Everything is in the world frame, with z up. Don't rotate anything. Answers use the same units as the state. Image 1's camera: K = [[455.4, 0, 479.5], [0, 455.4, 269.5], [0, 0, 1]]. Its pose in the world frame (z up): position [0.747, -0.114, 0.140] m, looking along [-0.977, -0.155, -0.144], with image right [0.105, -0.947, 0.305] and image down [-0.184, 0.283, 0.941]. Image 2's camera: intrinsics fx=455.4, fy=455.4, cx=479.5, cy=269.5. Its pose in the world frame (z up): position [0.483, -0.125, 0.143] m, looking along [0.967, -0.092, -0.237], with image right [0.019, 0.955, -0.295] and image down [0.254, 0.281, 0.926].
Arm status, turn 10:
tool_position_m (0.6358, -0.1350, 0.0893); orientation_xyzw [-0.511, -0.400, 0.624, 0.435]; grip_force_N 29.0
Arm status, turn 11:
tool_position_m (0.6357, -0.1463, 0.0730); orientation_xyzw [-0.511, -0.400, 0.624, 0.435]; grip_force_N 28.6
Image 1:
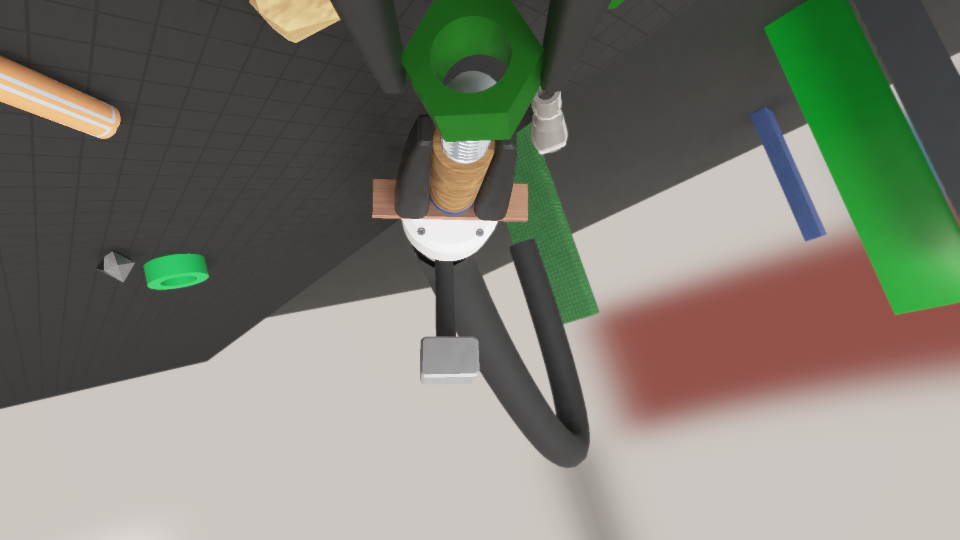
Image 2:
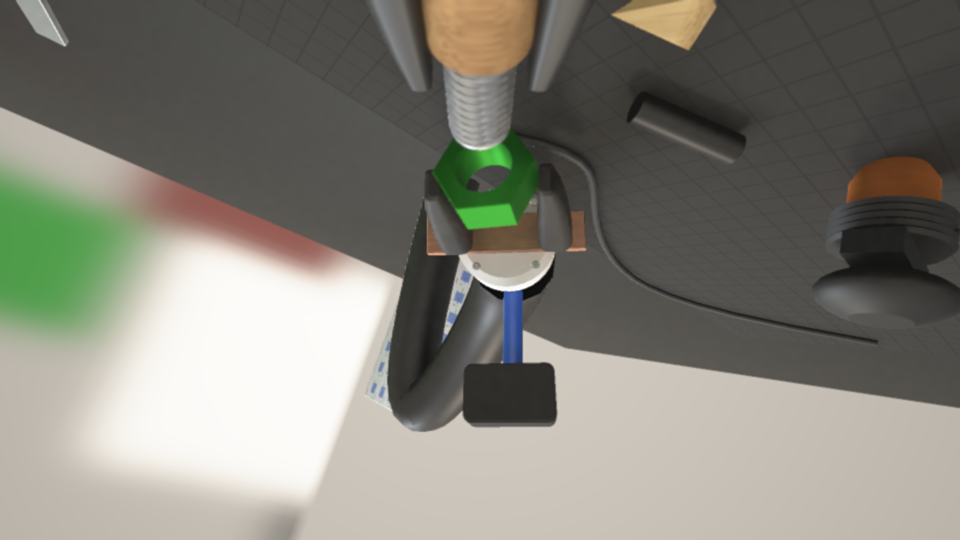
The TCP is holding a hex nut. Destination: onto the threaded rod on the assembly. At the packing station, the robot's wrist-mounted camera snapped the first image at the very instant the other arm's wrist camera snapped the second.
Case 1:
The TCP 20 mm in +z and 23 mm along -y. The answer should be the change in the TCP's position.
(0.0000, -0.0230, 0.0200)
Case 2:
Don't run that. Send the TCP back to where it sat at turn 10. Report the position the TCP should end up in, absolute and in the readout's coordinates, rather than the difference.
(0.6358, -0.1350, 0.0893)
